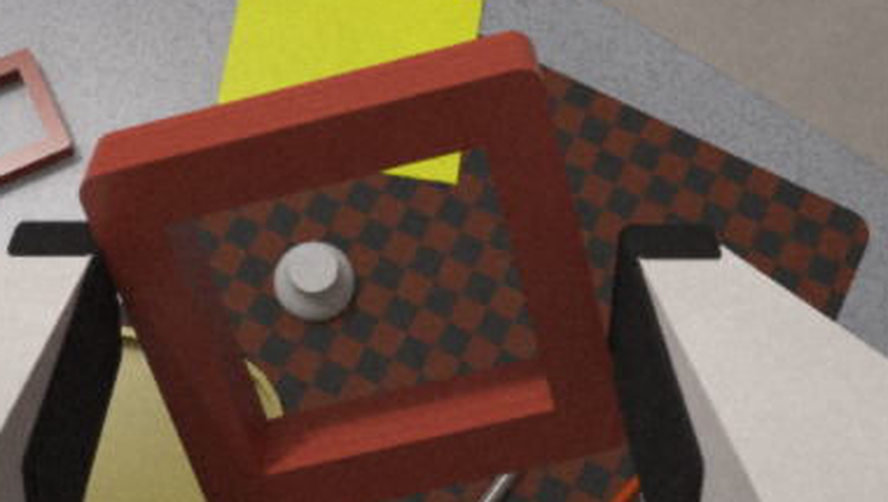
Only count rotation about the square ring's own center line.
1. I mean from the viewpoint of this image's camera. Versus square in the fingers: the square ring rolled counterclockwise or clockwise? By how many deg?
15.8 degrees counterclockwise
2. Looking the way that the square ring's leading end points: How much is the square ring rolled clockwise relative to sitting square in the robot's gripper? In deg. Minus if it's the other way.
-15.8
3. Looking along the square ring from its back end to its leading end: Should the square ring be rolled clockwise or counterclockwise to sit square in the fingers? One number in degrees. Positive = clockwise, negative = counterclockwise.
+15.8
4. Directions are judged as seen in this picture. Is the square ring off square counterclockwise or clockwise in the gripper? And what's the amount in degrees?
15.8 degrees counterclockwise
